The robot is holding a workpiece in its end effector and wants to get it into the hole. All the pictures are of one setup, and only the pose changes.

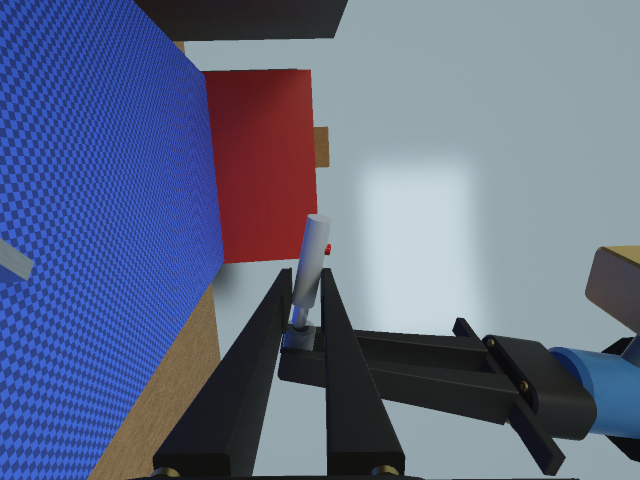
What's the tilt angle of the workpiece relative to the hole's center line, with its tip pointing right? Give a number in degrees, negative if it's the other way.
-3
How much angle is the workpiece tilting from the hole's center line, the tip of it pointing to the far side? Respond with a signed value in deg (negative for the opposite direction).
-1
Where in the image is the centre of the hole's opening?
(300, 326)

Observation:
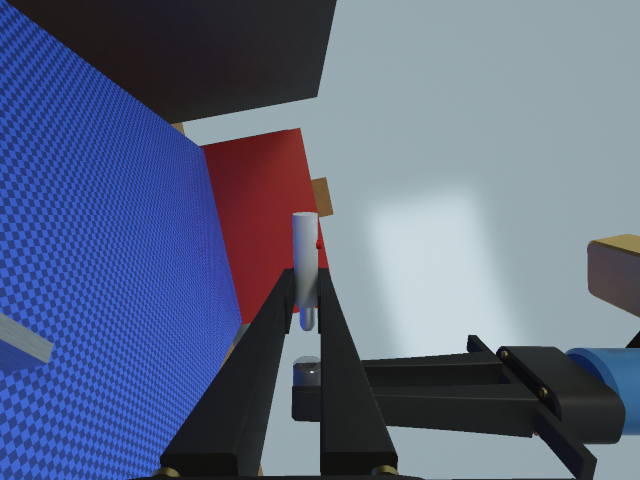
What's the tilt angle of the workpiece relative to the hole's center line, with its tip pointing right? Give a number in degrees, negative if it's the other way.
0
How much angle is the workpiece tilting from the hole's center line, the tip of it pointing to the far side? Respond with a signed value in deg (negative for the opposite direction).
0
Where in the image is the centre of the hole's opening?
(308, 363)

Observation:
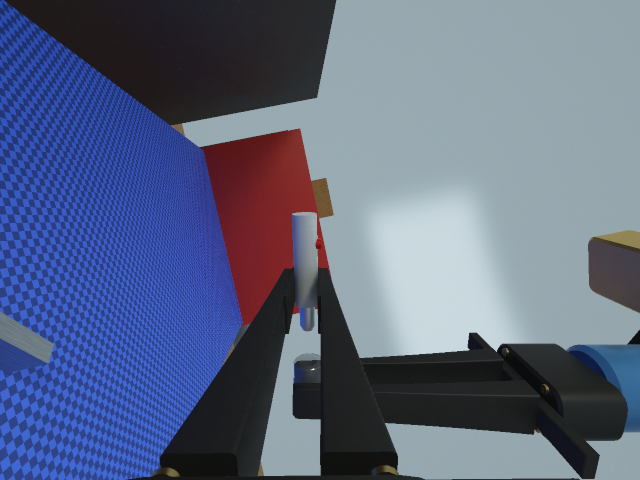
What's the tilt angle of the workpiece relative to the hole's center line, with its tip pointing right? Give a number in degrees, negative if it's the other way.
0
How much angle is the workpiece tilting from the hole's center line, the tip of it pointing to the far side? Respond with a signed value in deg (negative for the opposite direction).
0
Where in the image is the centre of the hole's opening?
(309, 361)

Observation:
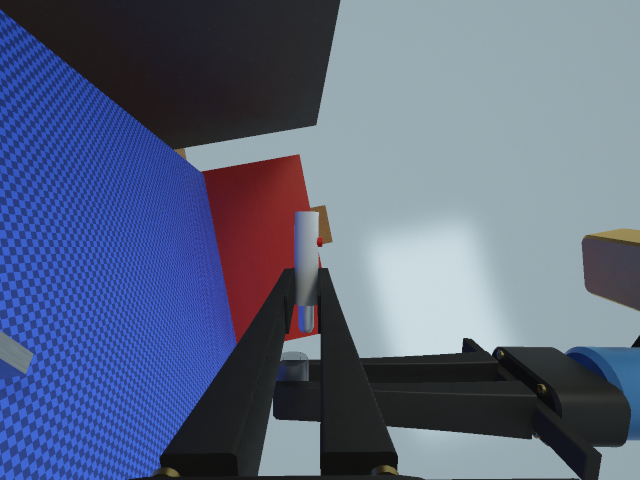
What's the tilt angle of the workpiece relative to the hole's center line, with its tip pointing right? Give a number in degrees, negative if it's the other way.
-1
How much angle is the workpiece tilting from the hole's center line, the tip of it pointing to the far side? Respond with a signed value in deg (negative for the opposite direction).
-7
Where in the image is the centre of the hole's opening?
(292, 358)

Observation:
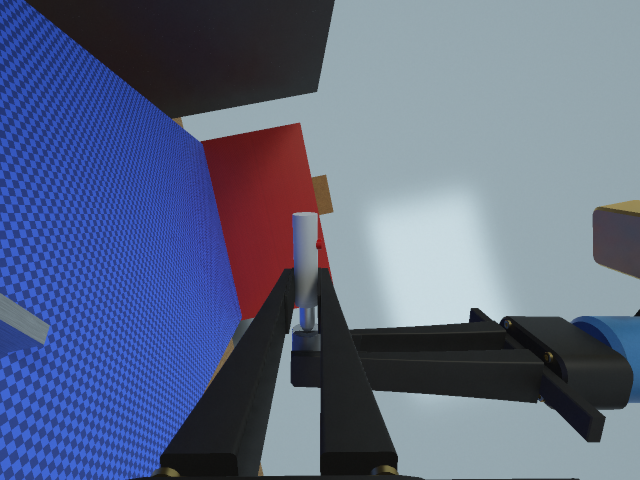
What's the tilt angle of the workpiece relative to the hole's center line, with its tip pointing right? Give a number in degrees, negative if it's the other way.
0
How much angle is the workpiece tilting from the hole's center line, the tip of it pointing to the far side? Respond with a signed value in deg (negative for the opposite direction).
0
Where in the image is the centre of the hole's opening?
(307, 329)

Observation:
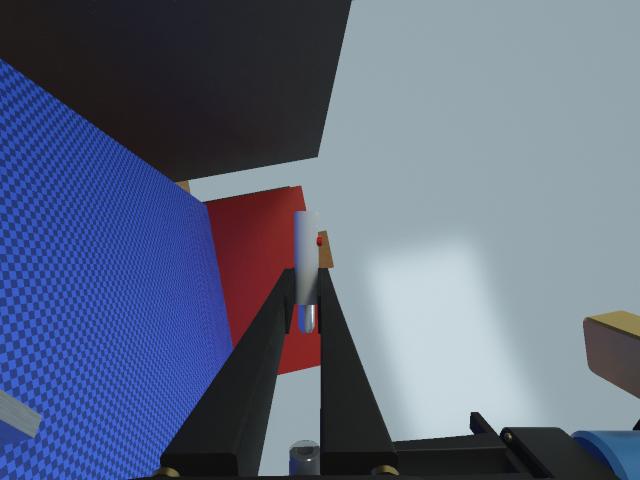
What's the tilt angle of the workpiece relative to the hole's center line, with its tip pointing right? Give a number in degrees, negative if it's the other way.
-1
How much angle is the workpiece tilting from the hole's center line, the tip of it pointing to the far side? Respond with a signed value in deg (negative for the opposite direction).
-8
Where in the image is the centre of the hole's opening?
(305, 449)

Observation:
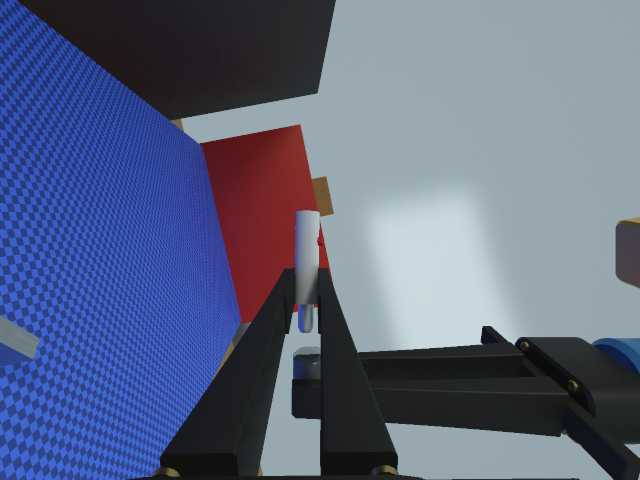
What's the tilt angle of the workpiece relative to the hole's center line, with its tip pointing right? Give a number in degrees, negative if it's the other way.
-2
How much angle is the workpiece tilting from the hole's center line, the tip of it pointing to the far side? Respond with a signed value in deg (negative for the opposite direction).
-17
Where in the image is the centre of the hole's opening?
(309, 354)

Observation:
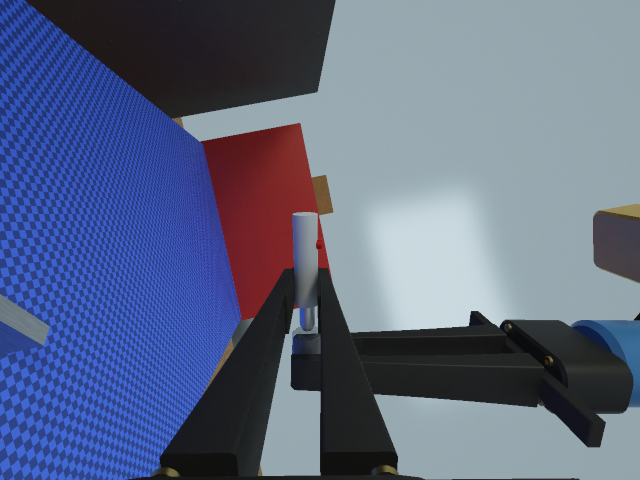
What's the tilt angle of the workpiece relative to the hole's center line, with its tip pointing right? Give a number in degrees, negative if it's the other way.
0
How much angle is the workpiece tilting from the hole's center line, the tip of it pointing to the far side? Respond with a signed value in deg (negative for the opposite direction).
0
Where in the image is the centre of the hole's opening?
(307, 332)
